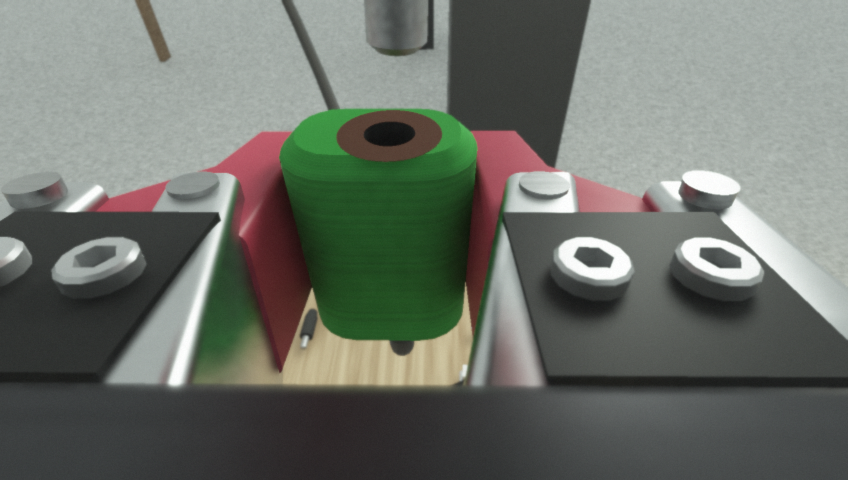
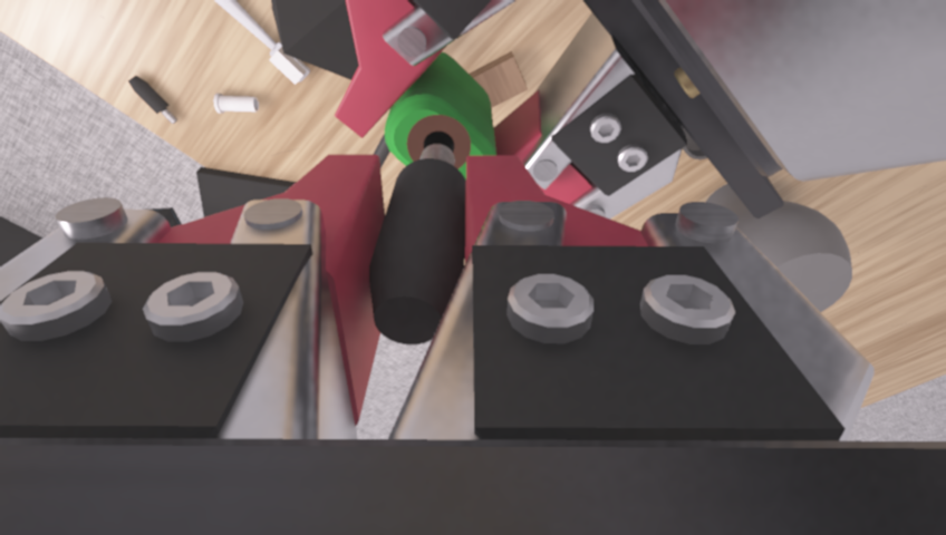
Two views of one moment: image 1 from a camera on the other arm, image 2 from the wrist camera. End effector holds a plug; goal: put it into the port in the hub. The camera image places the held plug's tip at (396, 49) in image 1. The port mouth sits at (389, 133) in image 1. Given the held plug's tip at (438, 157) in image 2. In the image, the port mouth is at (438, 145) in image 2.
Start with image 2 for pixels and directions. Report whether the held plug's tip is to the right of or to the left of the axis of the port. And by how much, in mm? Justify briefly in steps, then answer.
Tip at (438, 157), port at (438, 145)
Gap along the axis ≈ 9.6 mm
Pushed straight in, it lands at (440, 133)
Its miss has a component of 0.6 px to the right
Scale that way ≈ 5.62 px/mm
Offset = 0.6 / 5.62 = 0.1 mm
=> right, 0.1 mm
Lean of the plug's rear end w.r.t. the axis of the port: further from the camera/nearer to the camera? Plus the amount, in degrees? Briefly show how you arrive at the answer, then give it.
If it were straight, the plug would be seen about 27° from end-on
It's seen about 27° from end-on
Its rear end leans 27 - 27 = 0°
=> 0 degrees
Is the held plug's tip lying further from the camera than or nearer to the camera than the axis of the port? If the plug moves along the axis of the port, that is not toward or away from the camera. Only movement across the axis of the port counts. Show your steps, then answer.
Image 2: tip at (438, 157), port at (438, 145)
Image 1: tip at (396, 49), port at (389, 133)
Let g be the gap along the axis, d the offset away from image 2's camera, and s the offset to the right in image 2
s ≈ 0.1 mm
In image 2 it looks 1.9 mm out along the axis: 0.43 g + 0.91 d = 1.9
In image 1 it looks 7.5 mm out along the axis: 0.88 g + 0.4 d - 0.24 s = 7.5
Solving: g = 9.7 mm, d = -2.5 mm
=> nearer
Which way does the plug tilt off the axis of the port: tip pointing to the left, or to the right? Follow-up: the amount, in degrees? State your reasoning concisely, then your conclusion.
Tip at (438, 157)
30 mm back along its center line: (416, 277)
If it were straight, that would be at (425, 277)
The difference has a component of 9.3 px to the left
At about 8.86 px/mm, that's 9.3 / 8.86 = 1.0 mm
Its rear end leans asin(1.0 / 30) = 2° that way, so its tip points to the right
=> right, 2 degrees
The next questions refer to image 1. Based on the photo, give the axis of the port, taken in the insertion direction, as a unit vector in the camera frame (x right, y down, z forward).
[0.01, 0.75, 0.66]
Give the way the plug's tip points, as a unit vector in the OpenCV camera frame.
[-0.02, 0.77, 0.64]
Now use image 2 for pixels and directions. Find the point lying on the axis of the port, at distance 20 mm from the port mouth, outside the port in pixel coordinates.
(432, 204)
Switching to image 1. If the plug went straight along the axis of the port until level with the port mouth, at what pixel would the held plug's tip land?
(400, 142)
